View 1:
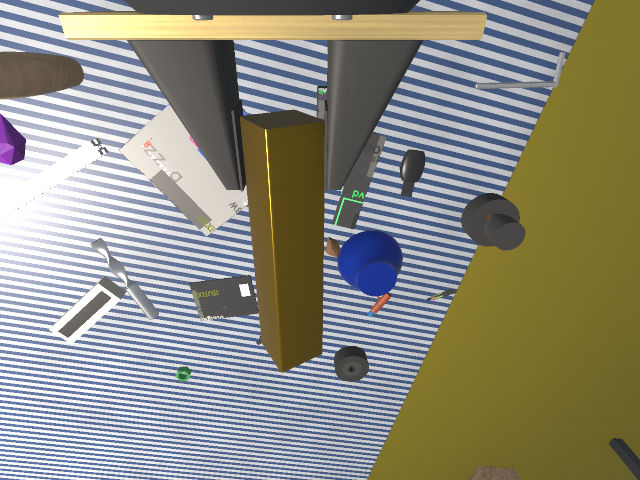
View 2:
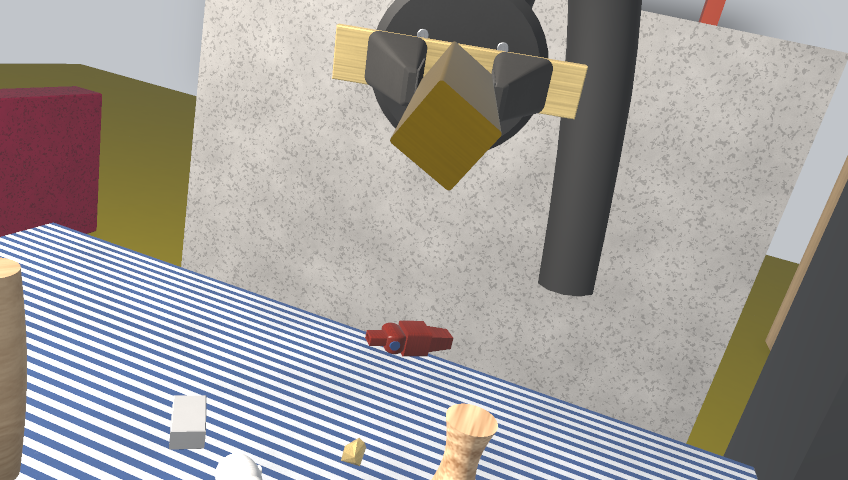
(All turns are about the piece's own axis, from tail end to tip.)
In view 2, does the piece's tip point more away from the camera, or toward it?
Toward

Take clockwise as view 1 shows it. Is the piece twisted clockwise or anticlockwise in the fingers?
Anticlockwise

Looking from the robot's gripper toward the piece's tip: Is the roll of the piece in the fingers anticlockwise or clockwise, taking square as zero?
Anticlockwise

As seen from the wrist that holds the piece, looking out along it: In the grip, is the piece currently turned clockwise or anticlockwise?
Anticlockwise

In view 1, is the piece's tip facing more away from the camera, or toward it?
Away

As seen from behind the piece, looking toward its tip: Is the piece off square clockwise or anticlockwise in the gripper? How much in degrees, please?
32 degrees anticlockwise
